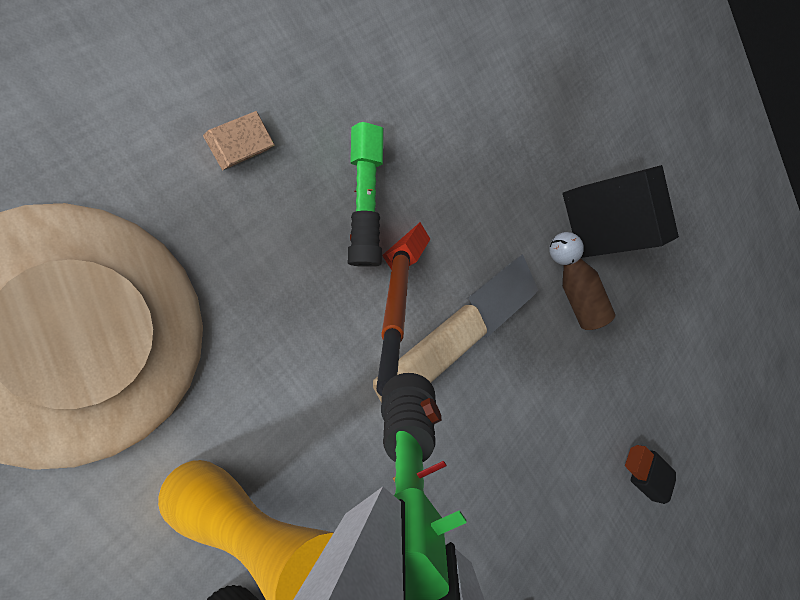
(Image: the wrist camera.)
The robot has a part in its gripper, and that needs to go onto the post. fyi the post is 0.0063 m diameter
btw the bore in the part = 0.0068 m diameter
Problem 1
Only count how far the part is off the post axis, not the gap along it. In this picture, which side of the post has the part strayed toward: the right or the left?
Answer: It has strayed toward the right.
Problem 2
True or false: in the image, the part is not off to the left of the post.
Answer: True
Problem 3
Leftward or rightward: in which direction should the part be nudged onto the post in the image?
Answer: Leftward
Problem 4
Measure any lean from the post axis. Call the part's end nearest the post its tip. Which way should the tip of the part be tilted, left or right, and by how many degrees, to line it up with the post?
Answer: Right, 2.1 degrees
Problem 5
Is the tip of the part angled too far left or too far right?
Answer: Too far left
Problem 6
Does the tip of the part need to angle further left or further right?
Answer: Further right
